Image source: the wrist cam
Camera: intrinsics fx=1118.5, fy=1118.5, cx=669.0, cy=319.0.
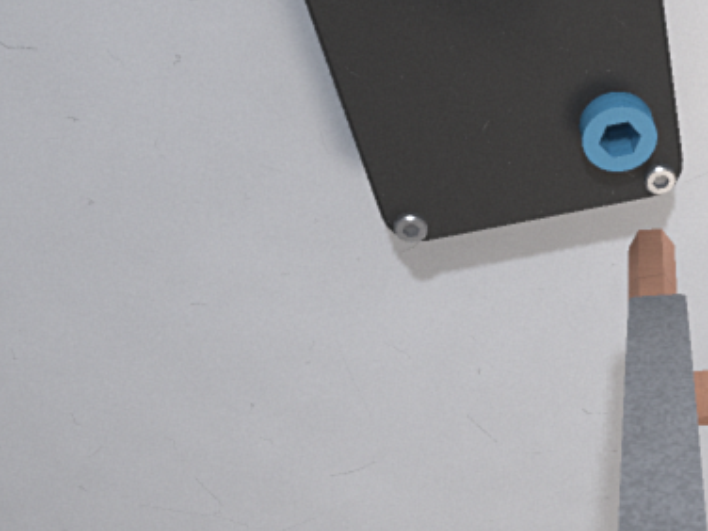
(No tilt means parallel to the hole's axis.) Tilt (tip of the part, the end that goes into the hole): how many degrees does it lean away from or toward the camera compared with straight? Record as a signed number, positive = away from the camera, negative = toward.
6°
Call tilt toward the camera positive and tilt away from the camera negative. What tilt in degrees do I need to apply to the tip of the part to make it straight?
+6°
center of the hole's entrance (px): (620, 139)
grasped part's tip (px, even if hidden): (651, 244)
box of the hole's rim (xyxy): [599, 121, 640, 157]
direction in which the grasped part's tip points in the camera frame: [-0.03, -0.60, 0.80]
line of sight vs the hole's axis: 33°
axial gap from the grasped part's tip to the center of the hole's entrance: 36.1 mm
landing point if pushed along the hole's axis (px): (622, 135)
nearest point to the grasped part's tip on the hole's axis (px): (649, 249)
